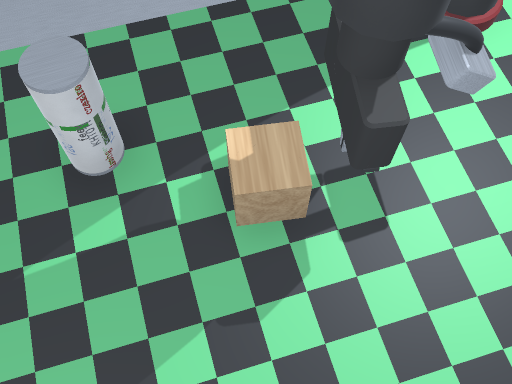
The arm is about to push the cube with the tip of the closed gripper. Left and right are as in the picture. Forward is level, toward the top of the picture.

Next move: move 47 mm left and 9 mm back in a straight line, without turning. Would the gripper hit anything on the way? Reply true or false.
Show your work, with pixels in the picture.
Path of the gripper's tip: (343, 147) to (293, 155)
Height above the table: 35 mm to 35 mm
After 39 mm, a finger hits the cube at (304, 149).
Answer: true
